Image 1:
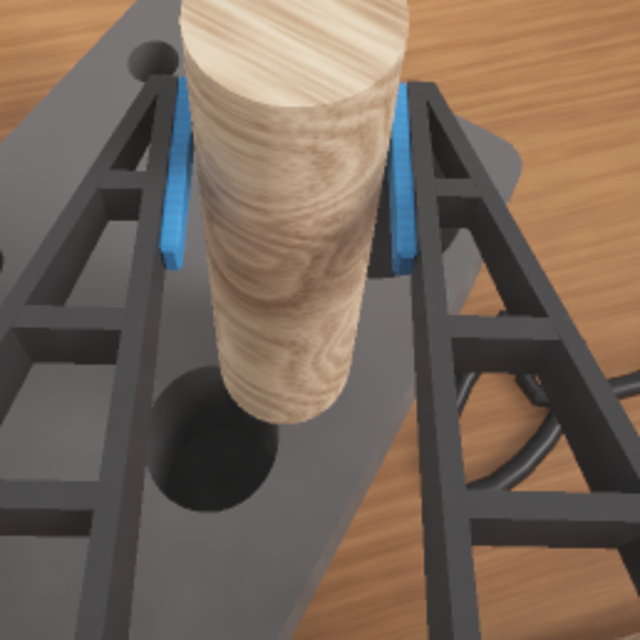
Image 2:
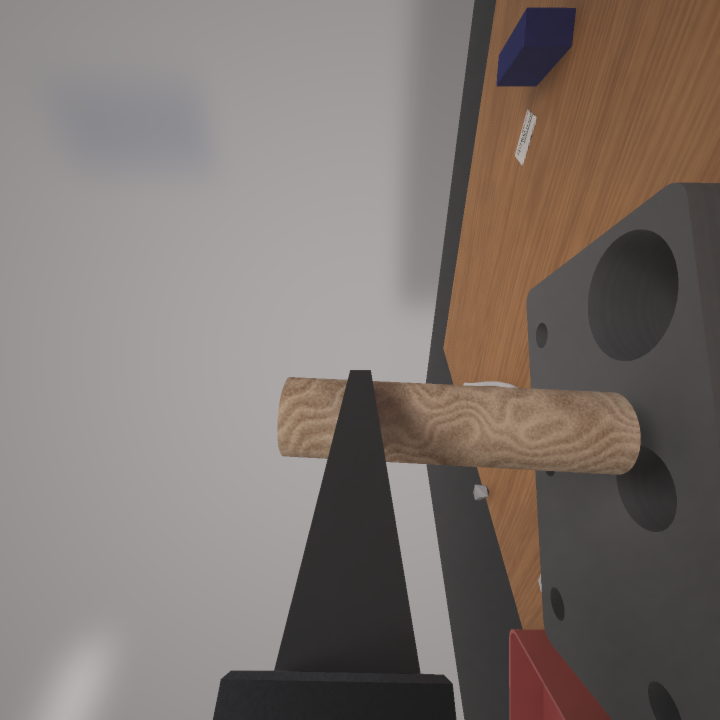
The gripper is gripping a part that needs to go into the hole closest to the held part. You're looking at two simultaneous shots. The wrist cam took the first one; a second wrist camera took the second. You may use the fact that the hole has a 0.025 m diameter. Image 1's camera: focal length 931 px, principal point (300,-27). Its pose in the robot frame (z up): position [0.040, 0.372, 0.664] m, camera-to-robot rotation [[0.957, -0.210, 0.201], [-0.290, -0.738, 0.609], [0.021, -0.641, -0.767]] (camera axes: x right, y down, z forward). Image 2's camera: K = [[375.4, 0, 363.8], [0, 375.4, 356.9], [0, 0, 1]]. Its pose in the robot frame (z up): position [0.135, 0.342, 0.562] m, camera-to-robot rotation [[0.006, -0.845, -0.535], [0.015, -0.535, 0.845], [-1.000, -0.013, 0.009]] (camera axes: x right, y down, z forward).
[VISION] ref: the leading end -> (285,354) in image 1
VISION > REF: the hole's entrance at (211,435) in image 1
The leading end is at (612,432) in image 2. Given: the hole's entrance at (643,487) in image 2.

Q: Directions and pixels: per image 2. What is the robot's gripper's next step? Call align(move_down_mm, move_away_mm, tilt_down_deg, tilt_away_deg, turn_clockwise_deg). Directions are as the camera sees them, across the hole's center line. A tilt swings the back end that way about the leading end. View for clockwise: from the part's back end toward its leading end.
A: align(15.8, 7.2, 2, -1, 0)
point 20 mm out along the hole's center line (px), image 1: (205,404)
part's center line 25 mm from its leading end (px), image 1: (286,297)
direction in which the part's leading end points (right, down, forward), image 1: [-0.02, 0.67, 0.74]
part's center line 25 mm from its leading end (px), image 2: (527,428)
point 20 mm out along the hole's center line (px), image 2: (577,486)
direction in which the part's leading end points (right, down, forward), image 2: [1.00, 0.05, -0.03]
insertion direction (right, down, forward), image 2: [1.00, 0.01, -0.01]
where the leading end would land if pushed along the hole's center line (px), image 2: (651,433)
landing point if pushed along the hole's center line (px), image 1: (284,373)

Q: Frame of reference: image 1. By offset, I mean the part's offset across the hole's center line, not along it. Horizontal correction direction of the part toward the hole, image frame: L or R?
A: L

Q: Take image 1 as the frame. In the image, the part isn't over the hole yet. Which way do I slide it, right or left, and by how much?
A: Left, 14.6 mm
